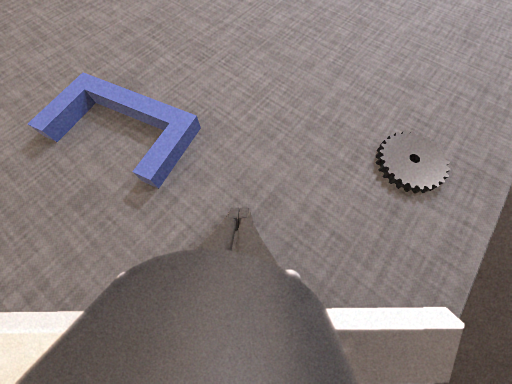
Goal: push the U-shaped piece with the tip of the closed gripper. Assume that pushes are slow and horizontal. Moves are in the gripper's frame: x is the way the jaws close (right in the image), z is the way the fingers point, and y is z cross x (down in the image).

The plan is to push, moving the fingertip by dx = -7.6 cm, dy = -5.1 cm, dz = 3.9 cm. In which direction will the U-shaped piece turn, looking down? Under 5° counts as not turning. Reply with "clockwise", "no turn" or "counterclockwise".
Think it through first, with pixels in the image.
The push goes from [239, 213] to [141, 133].
In the image, it goes mostly left.
The center of mass is at [125, 117].
The push's line passes through the center of mass.
Pushing left, through the center of mass, slides it with almost no turn.
Answer: no turn
